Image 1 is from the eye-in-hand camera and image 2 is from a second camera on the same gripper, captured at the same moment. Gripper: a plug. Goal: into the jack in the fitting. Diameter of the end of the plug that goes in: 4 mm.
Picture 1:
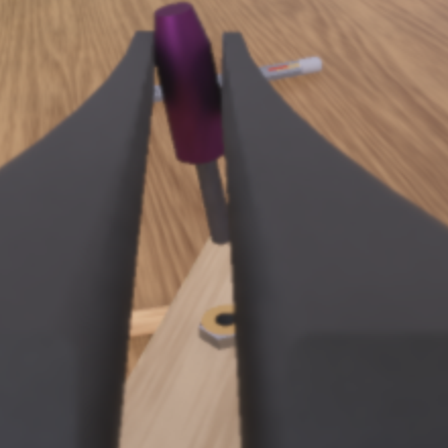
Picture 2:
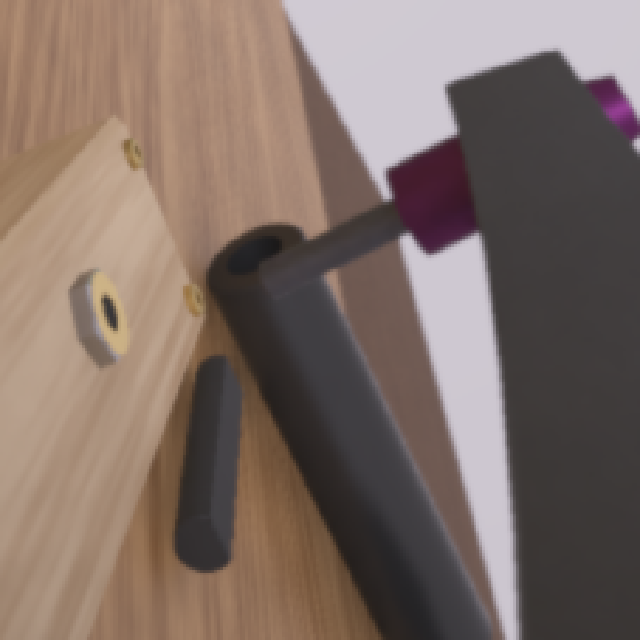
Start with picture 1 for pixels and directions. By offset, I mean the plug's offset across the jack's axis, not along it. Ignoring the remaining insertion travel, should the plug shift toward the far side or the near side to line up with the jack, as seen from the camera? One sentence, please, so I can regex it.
It should shift toward the far side.
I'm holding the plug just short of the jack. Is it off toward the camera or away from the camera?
It's off toward the camera.
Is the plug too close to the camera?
Yes.
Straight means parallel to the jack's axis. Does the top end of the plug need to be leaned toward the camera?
No
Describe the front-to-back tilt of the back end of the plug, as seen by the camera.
Leaning toward the camera
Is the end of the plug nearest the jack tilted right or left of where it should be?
right
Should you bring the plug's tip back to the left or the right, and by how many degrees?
The left, 8°
